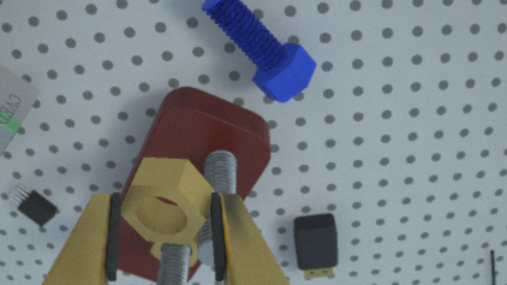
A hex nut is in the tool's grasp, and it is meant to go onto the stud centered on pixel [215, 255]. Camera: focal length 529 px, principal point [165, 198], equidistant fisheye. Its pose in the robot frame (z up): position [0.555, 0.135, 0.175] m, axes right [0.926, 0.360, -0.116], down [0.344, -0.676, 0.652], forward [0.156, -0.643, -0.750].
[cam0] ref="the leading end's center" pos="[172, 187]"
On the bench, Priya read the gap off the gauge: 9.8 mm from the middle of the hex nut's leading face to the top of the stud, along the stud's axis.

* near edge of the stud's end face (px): [217, 242]
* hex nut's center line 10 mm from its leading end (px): [161, 215]
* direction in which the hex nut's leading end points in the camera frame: [0.27, -0.69, 0.67]
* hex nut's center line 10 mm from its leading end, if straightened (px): [167, 214]
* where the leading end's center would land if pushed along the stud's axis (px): [176, 163]

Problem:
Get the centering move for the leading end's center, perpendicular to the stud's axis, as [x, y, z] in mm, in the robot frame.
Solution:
[24.0, -27.2, 0.0]

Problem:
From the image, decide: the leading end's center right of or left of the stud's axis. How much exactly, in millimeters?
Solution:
left, 13.9 mm

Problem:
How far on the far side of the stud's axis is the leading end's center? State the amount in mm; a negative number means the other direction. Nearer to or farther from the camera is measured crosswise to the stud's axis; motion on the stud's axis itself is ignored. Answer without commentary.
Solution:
-33.5

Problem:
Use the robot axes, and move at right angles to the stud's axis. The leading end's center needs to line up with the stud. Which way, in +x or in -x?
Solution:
+x

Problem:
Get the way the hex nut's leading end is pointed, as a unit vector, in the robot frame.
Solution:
[0.12, 0.13, -0.98]

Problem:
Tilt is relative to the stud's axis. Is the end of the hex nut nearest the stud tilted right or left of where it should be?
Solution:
right

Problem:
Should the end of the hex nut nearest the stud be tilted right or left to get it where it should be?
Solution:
left

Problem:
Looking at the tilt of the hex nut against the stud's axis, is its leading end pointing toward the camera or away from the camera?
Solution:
toward
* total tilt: 10°
